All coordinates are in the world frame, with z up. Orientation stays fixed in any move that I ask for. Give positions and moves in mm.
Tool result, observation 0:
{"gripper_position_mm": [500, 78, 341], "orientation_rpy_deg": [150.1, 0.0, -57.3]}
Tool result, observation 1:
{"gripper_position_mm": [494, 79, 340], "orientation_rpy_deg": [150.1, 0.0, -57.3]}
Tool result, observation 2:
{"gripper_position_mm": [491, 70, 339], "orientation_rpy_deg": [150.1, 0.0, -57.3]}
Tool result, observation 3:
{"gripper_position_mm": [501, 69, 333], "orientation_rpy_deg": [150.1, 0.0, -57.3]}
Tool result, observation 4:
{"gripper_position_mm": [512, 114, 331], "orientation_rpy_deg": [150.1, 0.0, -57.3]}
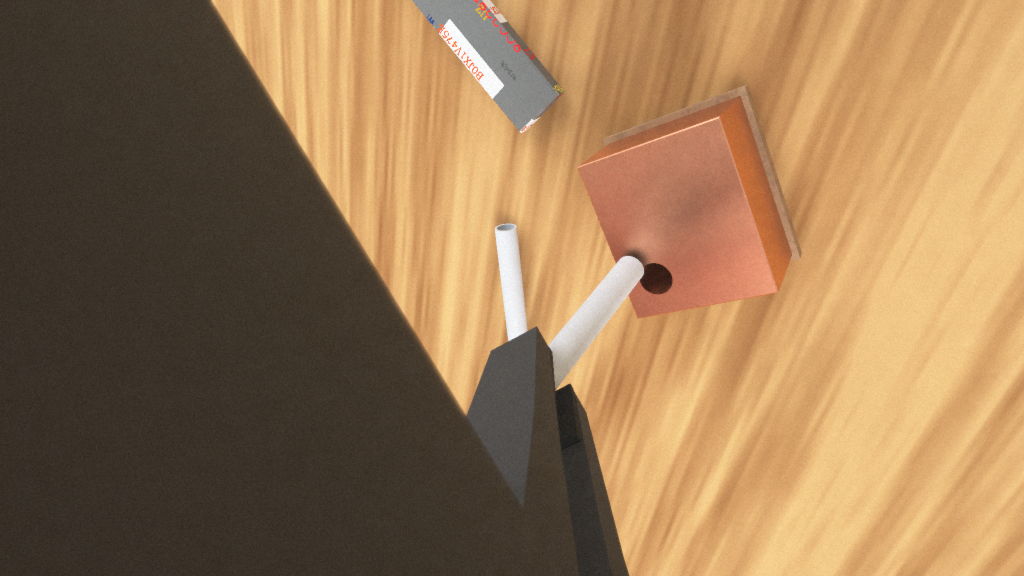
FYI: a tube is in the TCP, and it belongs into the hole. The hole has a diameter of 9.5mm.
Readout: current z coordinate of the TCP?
331
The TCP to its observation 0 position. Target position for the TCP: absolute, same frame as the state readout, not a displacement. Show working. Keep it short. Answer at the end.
Now at [512, 114, 331]
Move by [-12, -36, 10]
x: 512 - 12 = 500
y: 114 - 36 = 78
z: 331 + 10 = 341
Answer: [500, 78, 341]
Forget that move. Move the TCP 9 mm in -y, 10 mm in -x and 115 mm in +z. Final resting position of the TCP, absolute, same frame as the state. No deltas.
[502, 105, 446]
